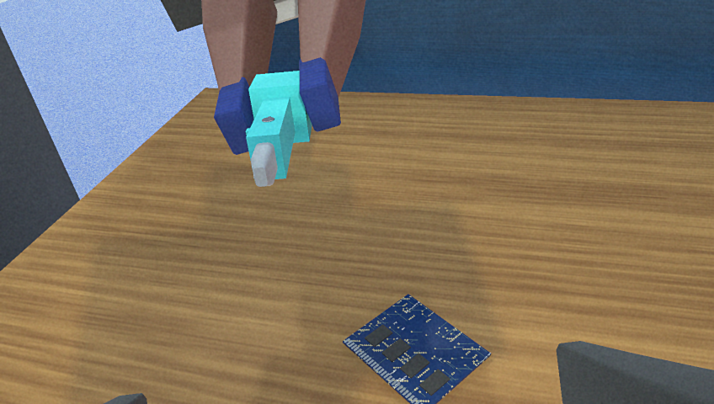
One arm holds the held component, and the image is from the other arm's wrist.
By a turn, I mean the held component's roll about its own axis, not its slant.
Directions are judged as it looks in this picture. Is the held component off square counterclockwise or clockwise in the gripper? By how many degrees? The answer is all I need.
Clockwise, 12°
